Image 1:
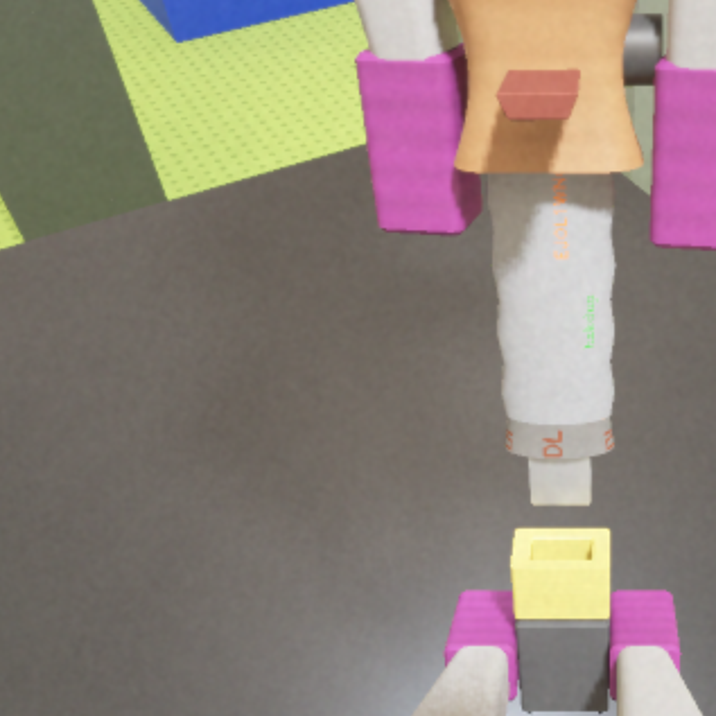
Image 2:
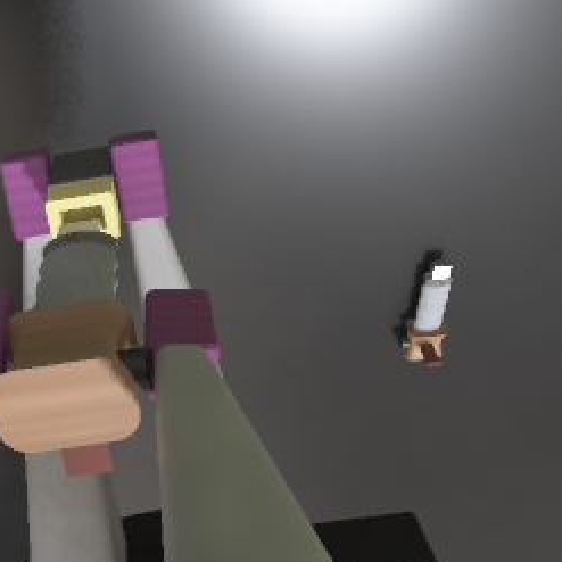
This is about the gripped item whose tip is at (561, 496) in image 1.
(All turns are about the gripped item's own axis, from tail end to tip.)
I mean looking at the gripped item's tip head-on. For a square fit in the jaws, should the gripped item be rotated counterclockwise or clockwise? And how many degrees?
10° counterclockwise
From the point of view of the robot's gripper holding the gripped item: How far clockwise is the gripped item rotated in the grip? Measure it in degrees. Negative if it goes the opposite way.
-10
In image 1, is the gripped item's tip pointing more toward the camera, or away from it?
Away
